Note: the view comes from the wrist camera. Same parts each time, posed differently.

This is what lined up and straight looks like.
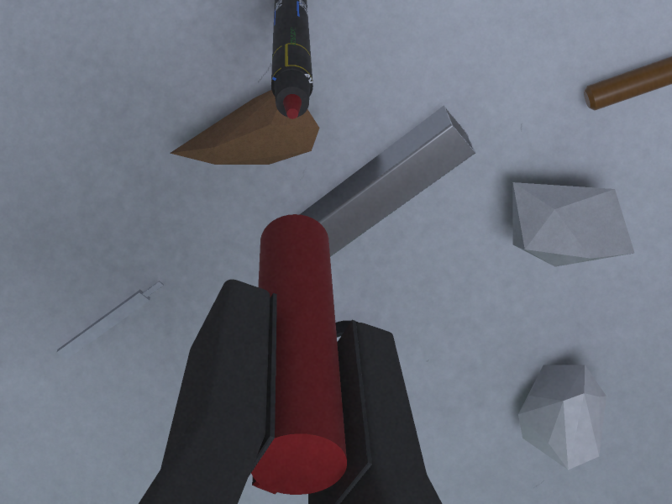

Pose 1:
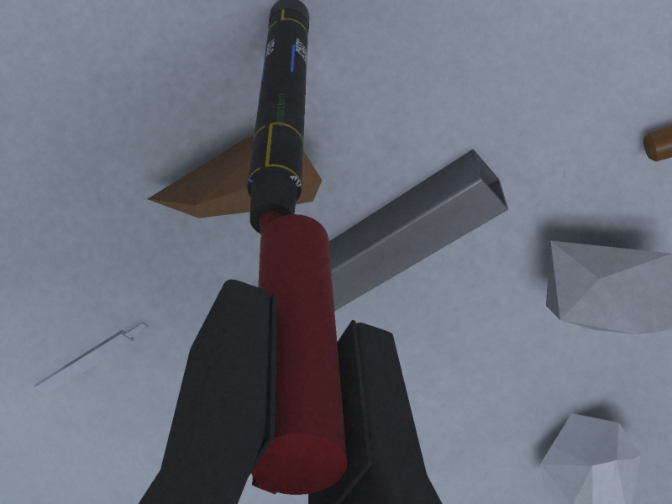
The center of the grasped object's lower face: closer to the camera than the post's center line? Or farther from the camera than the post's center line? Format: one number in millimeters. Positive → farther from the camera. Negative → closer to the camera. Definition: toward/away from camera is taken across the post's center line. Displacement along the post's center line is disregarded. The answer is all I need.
-1.3
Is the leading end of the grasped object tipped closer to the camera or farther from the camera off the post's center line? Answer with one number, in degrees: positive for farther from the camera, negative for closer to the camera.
+6
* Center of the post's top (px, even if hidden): (269, 242)
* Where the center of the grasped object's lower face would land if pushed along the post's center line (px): (294, 239)

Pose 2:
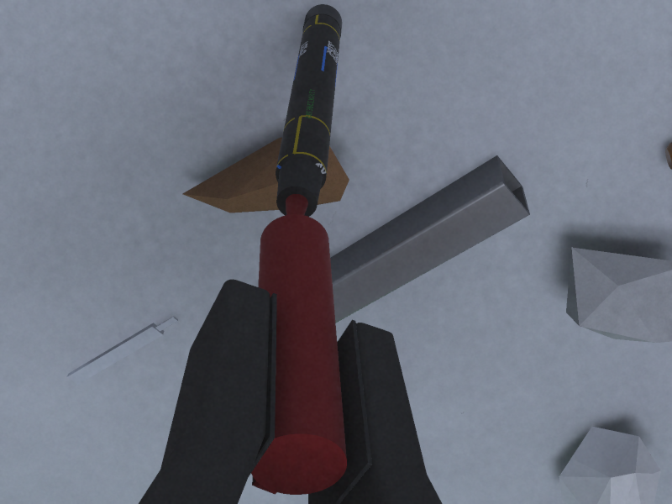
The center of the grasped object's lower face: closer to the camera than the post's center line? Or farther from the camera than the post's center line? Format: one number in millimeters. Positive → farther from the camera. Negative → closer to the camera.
-4.0
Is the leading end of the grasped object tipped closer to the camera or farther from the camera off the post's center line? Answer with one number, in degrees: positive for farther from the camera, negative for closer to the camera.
+4
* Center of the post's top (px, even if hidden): (294, 222)
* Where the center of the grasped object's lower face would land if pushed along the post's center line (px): (299, 208)

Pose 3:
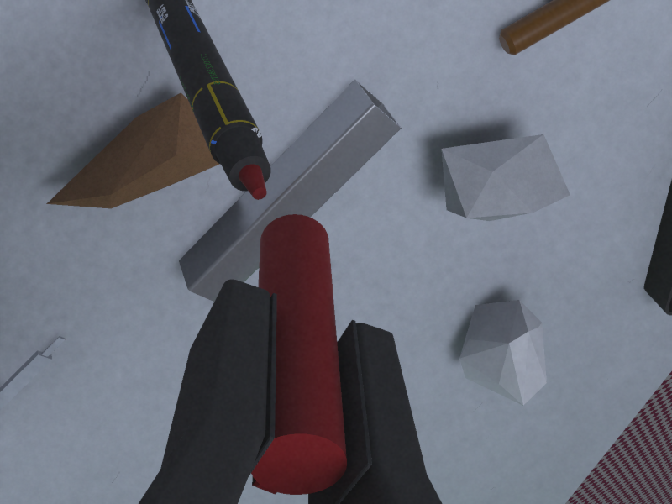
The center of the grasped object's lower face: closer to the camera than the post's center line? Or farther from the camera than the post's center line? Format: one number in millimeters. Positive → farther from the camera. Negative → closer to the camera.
+5.8
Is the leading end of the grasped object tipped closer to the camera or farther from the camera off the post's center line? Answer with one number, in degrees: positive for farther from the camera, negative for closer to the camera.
+13
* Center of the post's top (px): (259, 193)
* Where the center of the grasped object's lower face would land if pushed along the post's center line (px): (277, 206)

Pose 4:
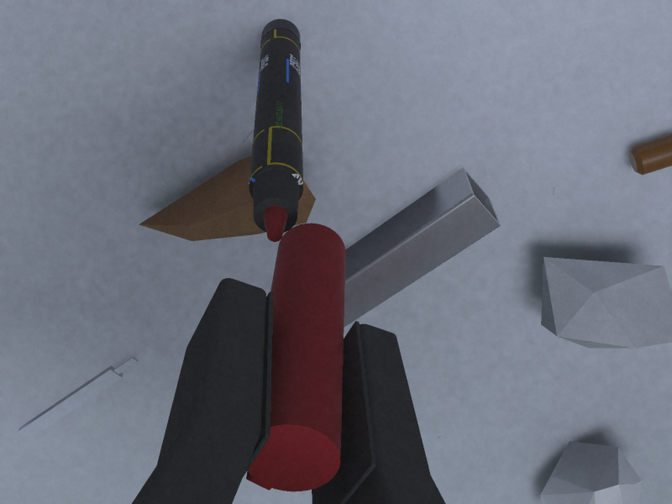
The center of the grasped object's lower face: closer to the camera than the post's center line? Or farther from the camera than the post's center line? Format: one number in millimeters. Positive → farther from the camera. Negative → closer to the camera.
+3.6
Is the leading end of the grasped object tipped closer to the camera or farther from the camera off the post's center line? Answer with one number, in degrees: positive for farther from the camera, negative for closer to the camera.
+5
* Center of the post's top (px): (274, 235)
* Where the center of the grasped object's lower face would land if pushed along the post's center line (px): (311, 249)

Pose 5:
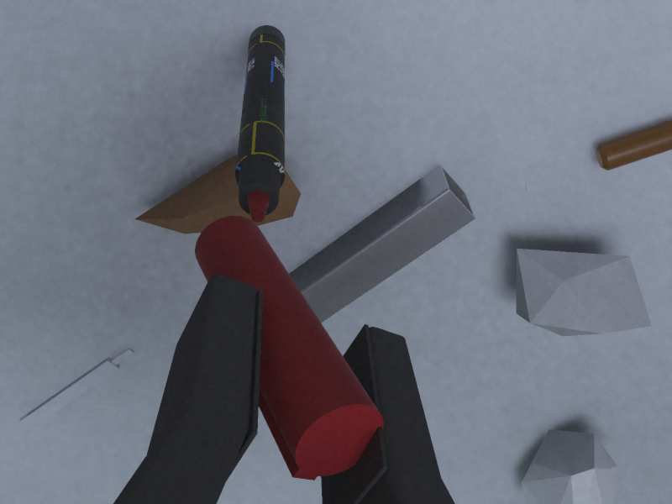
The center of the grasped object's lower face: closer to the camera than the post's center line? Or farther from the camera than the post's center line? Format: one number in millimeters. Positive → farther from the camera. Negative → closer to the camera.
-5.0
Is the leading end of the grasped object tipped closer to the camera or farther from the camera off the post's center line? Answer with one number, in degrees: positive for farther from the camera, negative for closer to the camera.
+5
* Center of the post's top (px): (257, 216)
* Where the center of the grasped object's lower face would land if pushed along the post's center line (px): (234, 196)

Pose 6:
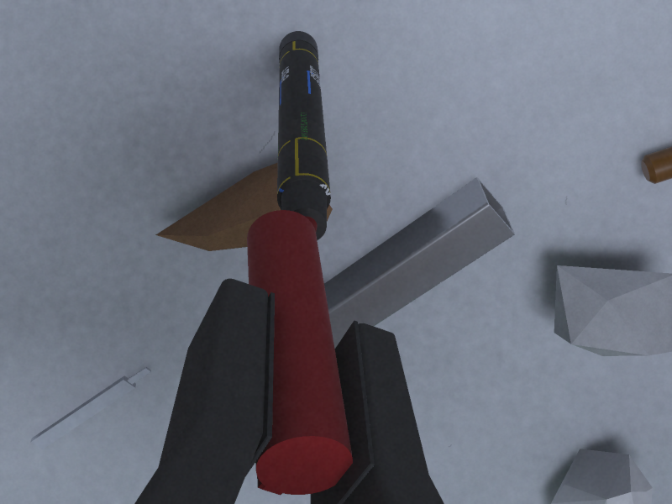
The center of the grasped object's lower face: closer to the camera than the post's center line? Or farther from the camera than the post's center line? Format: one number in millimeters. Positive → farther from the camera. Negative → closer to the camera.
-2.7
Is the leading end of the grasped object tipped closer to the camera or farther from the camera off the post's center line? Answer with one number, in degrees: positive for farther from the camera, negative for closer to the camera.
-2
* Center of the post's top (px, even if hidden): (305, 245)
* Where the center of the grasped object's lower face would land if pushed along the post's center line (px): (281, 235)

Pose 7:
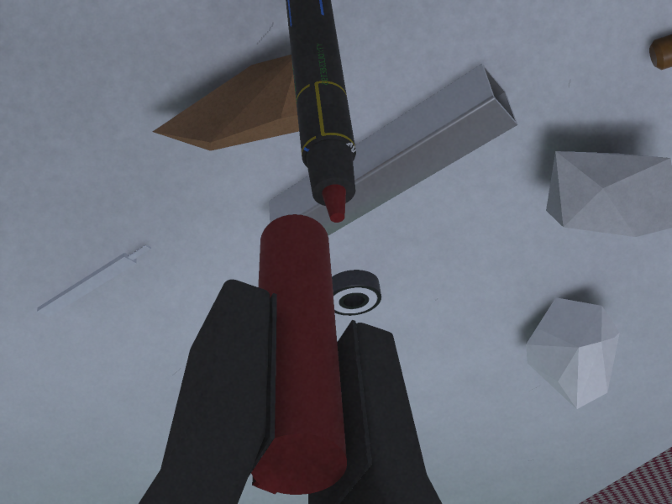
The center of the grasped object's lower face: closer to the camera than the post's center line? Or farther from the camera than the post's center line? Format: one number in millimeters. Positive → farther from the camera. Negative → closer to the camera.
+0.5
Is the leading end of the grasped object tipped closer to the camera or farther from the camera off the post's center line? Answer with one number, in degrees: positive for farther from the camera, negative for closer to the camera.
+17
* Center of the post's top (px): (337, 217)
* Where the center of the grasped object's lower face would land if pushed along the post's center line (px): (293, 224)
